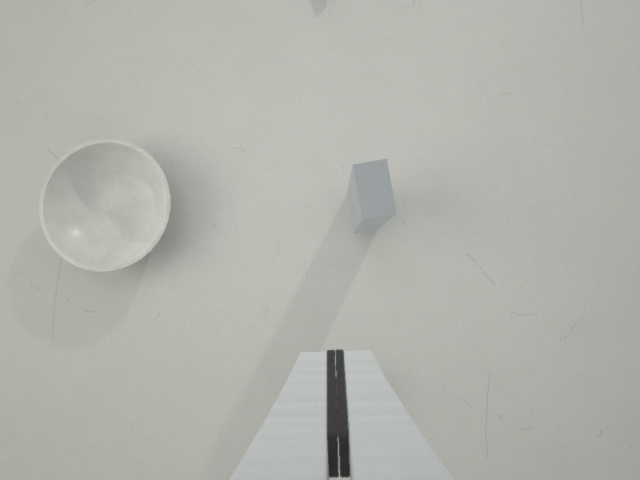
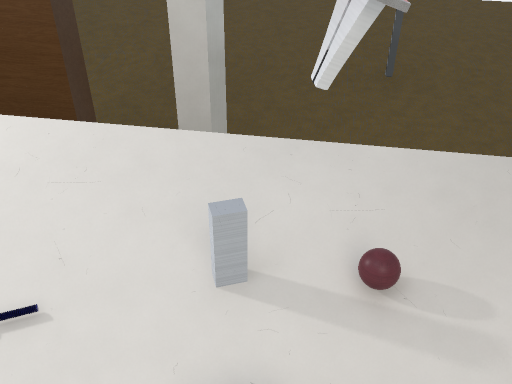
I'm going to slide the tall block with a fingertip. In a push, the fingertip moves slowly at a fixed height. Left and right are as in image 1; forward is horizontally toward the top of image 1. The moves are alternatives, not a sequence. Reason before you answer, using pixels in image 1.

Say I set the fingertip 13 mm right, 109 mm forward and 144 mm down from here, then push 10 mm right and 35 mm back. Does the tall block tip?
Center of mass: [367, 202]
Path: [354, 133] to [370, 187]
The push is 86 mm up, and the edge of the base is 18 mm past the center of mass.
Tipping takes table friction over about 0.2, and most tables have more.
Answer: Yes

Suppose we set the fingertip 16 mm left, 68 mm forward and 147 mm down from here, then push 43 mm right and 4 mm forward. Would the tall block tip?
Center of mass: [367, 202]
Path: [308, 199] to [376, 192]
The push is 83 mm up, and the edge of the base is 11 mm past the center of mass.
Tipping takes table friction over about 0.1, and most tables have more.
Answer: Yes
